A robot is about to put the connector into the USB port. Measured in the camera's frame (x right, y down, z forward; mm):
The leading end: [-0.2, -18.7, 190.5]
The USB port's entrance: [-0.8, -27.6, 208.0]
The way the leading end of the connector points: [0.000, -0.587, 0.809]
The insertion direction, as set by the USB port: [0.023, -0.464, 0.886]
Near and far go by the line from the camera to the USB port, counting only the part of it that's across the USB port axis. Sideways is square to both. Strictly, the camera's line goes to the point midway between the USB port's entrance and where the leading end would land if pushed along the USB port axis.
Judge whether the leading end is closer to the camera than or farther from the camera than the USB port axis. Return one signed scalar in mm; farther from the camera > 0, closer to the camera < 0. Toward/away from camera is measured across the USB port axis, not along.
-0.3
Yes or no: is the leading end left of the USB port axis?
no
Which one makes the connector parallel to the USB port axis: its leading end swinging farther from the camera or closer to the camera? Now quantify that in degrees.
8° farther
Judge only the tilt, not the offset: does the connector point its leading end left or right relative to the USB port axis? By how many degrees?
2° left
